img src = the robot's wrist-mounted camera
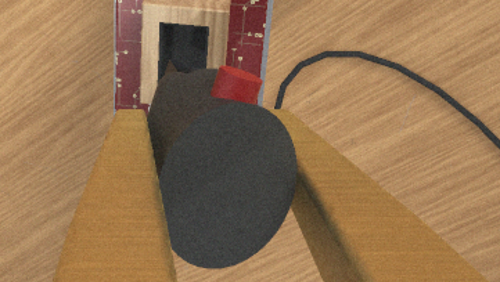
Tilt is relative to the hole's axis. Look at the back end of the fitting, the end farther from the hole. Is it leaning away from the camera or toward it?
Toward it
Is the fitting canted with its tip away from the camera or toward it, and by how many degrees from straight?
Tip away from the camera, 17.1°
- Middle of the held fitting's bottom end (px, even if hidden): [175, 95]
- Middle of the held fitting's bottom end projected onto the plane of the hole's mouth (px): [181, 67]
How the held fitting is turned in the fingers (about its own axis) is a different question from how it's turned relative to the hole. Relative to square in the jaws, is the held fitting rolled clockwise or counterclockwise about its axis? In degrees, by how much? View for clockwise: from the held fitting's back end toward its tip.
Clockwise, 17.4°
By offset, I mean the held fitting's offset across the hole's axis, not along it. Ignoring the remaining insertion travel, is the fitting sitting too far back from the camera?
Yes.
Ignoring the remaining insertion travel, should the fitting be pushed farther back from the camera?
No.
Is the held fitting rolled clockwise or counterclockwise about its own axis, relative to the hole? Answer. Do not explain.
Clockwise
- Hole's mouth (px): [182, 59]
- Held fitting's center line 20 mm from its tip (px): [192, 125]
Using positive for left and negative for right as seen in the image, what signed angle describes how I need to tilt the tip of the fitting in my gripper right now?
-12.9°
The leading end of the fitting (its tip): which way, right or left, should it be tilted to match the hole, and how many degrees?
Right, 12.9°
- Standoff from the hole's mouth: 13.4 mm
